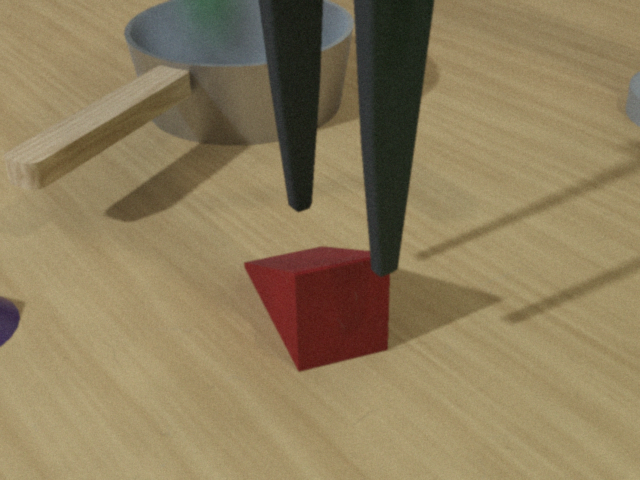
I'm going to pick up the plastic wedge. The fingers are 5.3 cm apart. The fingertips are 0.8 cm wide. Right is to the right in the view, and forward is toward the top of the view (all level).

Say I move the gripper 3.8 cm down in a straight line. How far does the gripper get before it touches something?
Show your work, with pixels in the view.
Path of the gripper's tip: (340, 238) to (340, 314)
Height above the table: 5.1 cm to 1.3 cm
After 2.5 cm, a finger hits the plastic wedge at (300, 261).
Answer: About 2.5 cm
